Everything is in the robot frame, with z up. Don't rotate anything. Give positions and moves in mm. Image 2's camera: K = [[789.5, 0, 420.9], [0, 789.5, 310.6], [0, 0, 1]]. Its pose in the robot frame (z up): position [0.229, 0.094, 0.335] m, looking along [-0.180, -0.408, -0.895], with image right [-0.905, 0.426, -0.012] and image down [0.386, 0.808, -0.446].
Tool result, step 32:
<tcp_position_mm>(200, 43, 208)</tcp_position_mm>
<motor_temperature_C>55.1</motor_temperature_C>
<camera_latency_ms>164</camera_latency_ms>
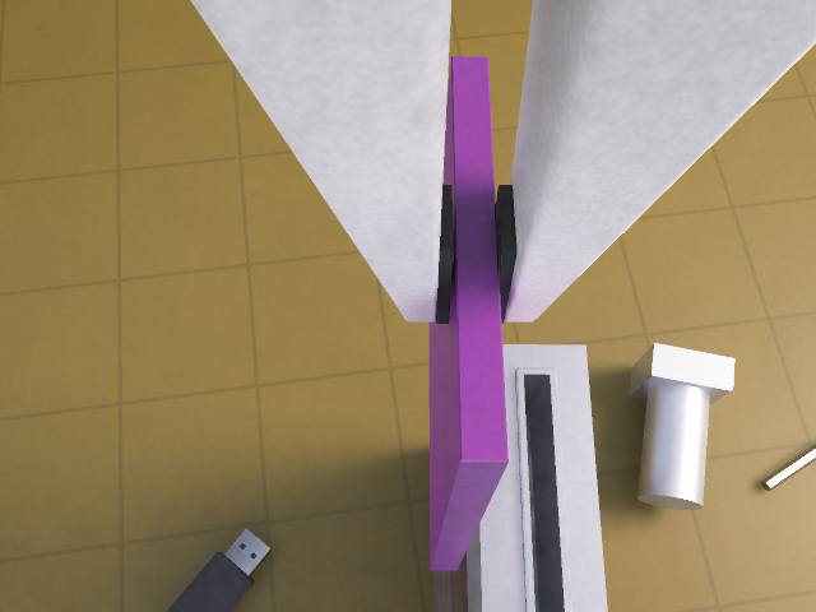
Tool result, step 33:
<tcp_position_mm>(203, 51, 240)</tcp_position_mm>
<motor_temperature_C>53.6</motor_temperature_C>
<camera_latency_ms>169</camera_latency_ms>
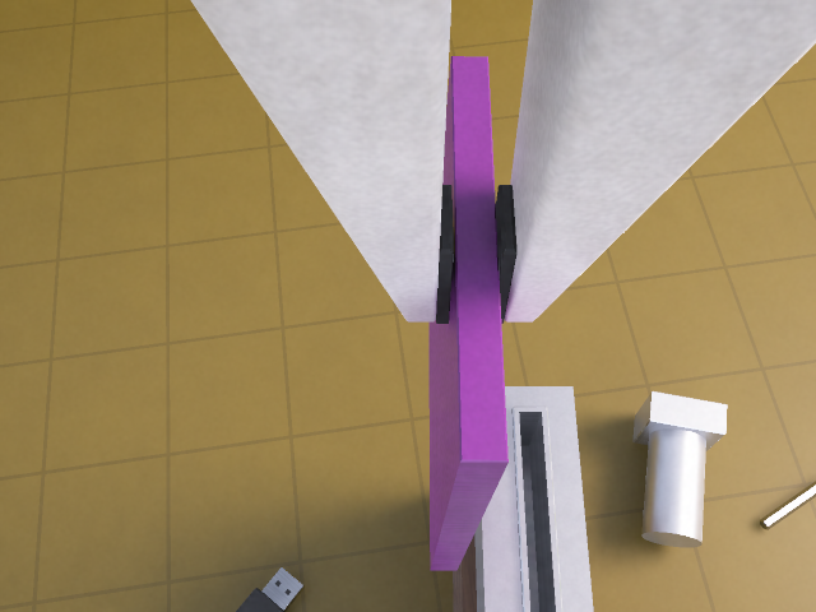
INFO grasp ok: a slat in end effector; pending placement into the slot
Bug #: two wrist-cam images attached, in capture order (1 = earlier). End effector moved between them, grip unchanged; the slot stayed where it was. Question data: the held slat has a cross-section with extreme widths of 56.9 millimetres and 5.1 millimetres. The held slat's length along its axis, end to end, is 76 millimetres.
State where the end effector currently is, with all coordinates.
(203, 51, 240)
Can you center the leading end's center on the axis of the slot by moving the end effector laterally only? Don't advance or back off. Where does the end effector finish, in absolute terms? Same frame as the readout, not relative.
(185, 71, 240)
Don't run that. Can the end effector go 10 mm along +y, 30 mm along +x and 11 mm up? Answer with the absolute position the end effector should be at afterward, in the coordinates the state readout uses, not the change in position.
(233, 61, 251)
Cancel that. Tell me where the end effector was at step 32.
(200, 43, 208)
